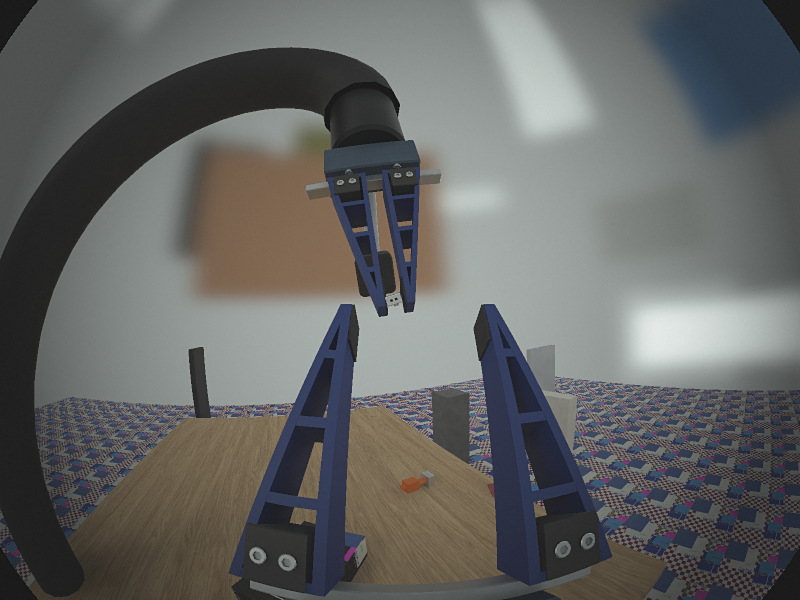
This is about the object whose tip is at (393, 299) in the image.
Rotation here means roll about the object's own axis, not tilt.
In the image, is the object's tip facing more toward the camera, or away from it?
Toward
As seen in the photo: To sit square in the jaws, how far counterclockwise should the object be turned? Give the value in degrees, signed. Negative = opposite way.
-10.2
